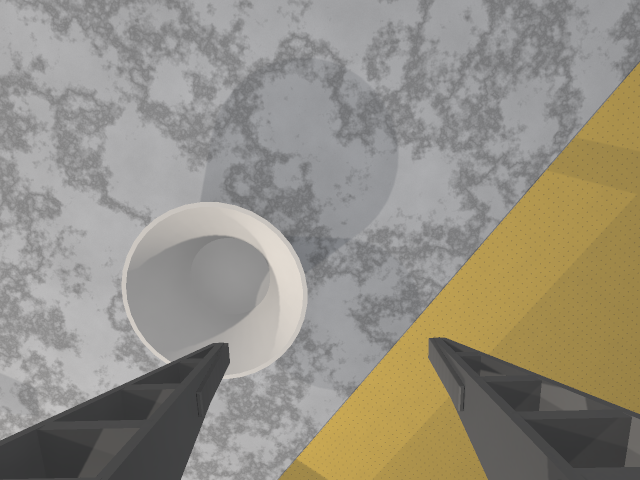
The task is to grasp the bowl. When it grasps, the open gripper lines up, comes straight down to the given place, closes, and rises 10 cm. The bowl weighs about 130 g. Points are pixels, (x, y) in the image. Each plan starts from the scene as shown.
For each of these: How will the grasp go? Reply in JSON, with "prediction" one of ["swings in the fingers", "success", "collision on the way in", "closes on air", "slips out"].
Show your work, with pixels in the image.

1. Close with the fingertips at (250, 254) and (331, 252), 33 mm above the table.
Way in: clear.
The fingers overlap it by 18 mm from their tips.
Width at the pads: 19 mm
Once gripped, the pads press on it about 30° from head-on.
Weight: about 130 g
Center of mass: (224, 283), 65 mm horizontally from the middle of where it's gripped
That's more twist than the pads can resist.
Answer: {"prediction": "swings in the fingers"}

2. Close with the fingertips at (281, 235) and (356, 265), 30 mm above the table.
Way in: a finger hits the bowl at (278, 238).
Answer: {"prediction": "collision on the way in"}
